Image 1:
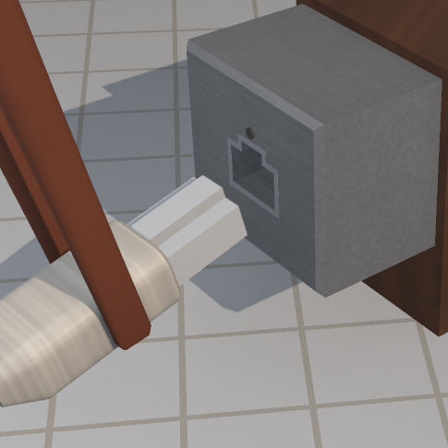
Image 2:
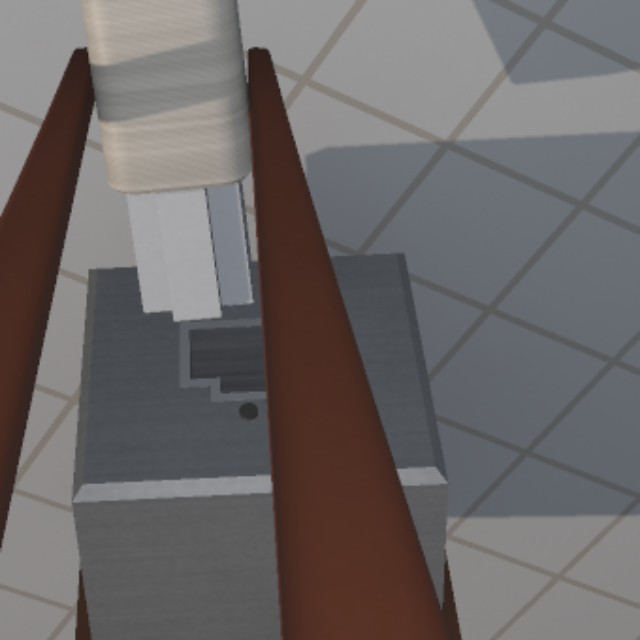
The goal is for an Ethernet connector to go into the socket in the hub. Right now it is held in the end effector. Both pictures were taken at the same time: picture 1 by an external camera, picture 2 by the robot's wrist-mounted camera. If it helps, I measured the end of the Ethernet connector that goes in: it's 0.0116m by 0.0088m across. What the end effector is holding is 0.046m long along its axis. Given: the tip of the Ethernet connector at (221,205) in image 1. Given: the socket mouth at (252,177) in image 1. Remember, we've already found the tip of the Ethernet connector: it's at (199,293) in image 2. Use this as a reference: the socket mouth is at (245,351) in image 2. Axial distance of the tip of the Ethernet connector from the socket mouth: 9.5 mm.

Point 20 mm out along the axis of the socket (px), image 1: (150,217)
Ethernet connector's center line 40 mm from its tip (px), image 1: (16,354)
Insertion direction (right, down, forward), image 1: [0.74, -0.33, 0.58]
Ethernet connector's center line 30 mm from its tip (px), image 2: (164,33)
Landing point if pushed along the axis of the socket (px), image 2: (204,356)
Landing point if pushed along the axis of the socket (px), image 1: (268,186)

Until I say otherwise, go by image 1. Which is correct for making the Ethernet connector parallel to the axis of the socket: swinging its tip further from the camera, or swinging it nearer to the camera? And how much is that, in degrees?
Further, 5.6°

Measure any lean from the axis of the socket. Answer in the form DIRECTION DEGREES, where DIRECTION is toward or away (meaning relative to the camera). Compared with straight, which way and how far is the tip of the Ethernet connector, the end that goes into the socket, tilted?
toward 5.6

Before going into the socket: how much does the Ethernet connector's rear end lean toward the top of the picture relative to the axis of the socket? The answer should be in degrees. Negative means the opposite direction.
-13.5

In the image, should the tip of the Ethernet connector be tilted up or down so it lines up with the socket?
down

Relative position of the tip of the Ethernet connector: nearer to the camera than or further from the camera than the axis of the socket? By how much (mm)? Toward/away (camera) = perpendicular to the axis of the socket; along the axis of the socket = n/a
Nearer, 4.0 mm

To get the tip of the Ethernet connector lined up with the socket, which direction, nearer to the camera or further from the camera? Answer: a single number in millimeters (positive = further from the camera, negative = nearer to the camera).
4.0

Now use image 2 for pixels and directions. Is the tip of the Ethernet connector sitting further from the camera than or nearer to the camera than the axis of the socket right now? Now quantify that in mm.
Nearer, 0.4 mm

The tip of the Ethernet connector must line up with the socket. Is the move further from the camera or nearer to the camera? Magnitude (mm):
Further, 0.4 mm
